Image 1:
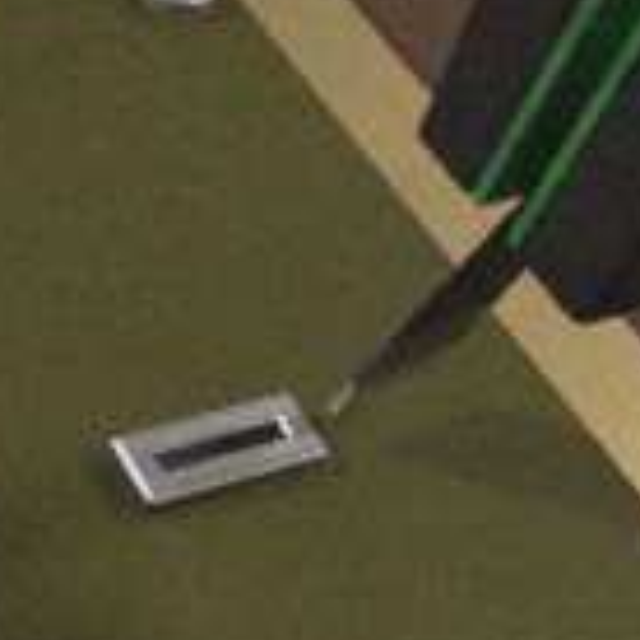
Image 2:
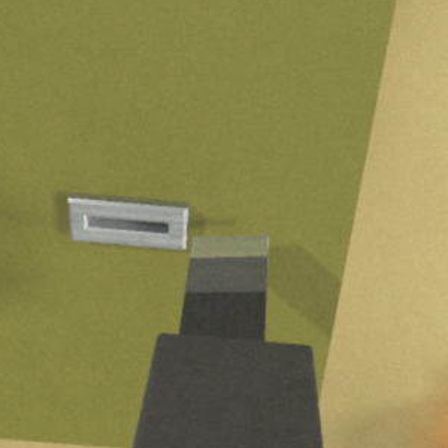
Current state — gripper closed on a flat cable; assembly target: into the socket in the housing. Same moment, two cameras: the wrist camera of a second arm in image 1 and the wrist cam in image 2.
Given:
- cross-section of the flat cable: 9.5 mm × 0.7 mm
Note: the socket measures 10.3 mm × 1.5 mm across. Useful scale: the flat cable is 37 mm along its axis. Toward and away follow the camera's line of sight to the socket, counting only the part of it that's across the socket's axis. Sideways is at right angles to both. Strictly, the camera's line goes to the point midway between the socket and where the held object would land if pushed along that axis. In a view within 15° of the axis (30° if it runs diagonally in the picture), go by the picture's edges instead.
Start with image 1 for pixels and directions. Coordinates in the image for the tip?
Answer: (380, 387)
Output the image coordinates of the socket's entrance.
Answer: (221, 443)
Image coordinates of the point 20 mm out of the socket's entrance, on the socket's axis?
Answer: (316, 253)
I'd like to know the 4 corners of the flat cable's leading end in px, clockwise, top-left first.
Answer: (326, 407), (426, 360), (432, 368), (332, 415)
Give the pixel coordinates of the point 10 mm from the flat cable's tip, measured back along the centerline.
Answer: (446, 317)
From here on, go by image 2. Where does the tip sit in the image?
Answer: (230, 237)
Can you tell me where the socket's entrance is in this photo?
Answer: (127, 226)
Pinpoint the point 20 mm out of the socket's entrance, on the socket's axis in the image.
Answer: (97, 319)
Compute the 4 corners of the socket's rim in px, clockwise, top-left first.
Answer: (86, 217), (168, 224), (168, 235), (86, 228)
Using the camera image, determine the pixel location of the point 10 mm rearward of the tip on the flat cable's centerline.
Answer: (225, 293)
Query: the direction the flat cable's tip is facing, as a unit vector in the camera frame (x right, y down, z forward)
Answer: [0.05, -0.71, 0.70]
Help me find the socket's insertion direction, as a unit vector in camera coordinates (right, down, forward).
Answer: [0.03, -0.58, 0.82]
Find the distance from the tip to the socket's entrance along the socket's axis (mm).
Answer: 1.2 mm
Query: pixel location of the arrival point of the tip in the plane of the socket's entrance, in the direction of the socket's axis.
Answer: (231, 233)
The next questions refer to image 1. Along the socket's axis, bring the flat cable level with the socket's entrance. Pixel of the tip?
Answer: (374, 397)
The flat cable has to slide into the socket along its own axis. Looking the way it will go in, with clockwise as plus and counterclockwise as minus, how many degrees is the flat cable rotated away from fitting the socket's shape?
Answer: -8.6°
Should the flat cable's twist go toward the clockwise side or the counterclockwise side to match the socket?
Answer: clockwise
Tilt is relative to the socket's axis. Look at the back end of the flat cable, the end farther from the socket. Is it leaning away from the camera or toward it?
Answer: Toward it
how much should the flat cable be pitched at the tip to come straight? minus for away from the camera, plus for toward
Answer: +6.7°
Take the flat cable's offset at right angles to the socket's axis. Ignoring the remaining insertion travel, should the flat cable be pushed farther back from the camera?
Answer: No.
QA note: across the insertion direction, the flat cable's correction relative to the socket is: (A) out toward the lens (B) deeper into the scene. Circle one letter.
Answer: A
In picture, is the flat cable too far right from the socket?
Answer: Yes
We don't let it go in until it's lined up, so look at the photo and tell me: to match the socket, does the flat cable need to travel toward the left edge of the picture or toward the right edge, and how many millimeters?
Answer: Toward the left edge, 7.8 mm
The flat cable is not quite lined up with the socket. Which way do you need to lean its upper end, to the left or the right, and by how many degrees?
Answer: To the left, 8.0°
